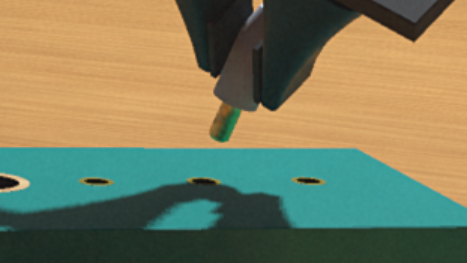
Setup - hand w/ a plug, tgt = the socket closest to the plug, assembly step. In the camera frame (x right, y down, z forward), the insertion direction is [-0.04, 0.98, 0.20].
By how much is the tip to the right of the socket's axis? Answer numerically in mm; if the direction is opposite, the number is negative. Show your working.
Tip at (217, 138), socket at (203, 181)
Gap along the axis ≈ 10.8 mm
Pushed straight in, it lands at (214, 180)
Its miss has a component of 10.6 px right
Scale that way ≈ 4.02 px/mm
Offset = 10.6 / 4.02 = 2.6 mm
Final answer: 2.6
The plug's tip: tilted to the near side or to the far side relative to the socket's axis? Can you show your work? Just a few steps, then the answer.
If it were straight, the plug would be seen about 79° from end-on
It's seen about 72° from end-on
Its top leans 79 - 72 = 7° to the near side, so its tip points to the far side
Final answer: Far side
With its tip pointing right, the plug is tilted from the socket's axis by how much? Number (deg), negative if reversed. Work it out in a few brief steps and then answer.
Tip at (217, 138)
20 mm back along its center line: (249, 68)
If it were straight, that would be at (222, 59)
The difference has a component of 27.0 px right
At about 4.1 px/mm, that's 27.0 / 4.1 = 6.6 mm
Its top leans asin(6.6 / 20) = 19° that way, so its tip points left
Final answer: -19
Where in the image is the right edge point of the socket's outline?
(216, 182)
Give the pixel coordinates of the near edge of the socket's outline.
(203, 184)
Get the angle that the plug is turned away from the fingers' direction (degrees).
41 degrees
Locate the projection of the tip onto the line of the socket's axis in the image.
(206, 139)
